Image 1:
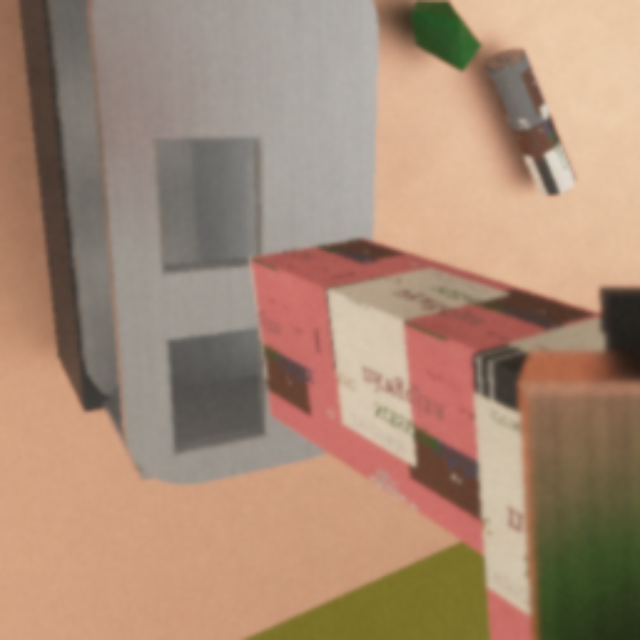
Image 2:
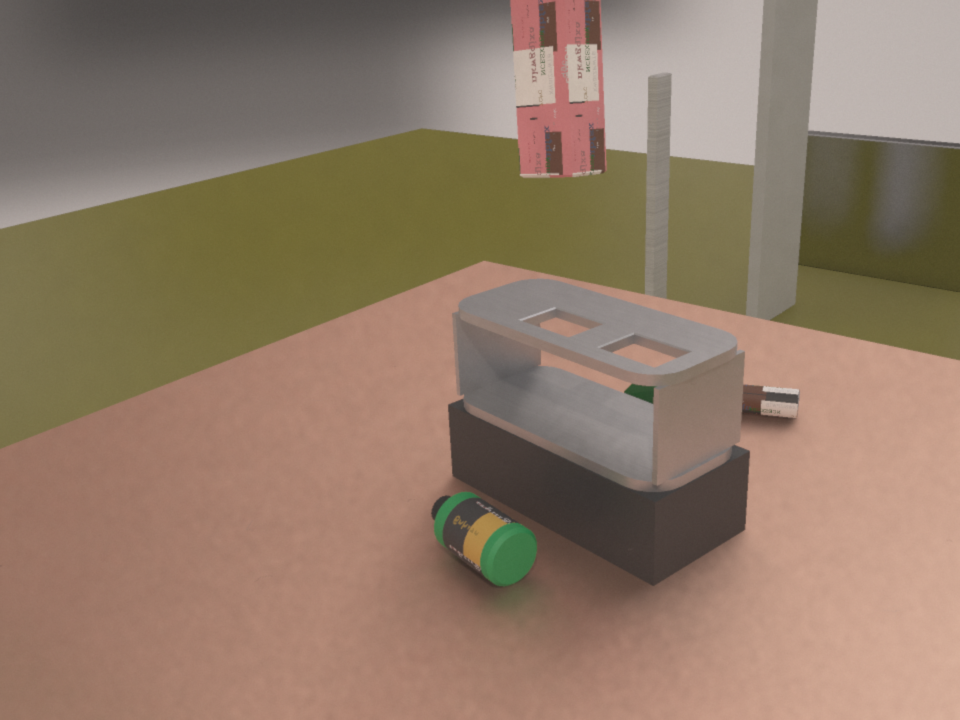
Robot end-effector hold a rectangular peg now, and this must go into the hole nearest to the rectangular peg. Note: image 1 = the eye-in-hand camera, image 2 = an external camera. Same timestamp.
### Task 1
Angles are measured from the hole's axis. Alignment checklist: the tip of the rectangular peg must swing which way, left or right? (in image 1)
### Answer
right

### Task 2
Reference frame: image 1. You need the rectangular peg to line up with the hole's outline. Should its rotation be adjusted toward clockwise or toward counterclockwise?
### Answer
It should be adjusted toward clockwise.

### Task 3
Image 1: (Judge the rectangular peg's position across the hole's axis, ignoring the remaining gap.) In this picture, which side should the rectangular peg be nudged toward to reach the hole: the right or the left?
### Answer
It should be nudged toward the right.

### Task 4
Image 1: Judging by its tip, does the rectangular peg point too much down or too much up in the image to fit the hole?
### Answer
down

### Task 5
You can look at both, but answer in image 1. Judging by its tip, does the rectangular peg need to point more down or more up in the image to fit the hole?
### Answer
up

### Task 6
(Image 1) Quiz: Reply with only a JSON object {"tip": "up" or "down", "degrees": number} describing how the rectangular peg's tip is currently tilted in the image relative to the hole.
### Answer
{"tip": "down", "degrees": 7}

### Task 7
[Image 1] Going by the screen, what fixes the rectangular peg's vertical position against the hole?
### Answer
Bring it higher
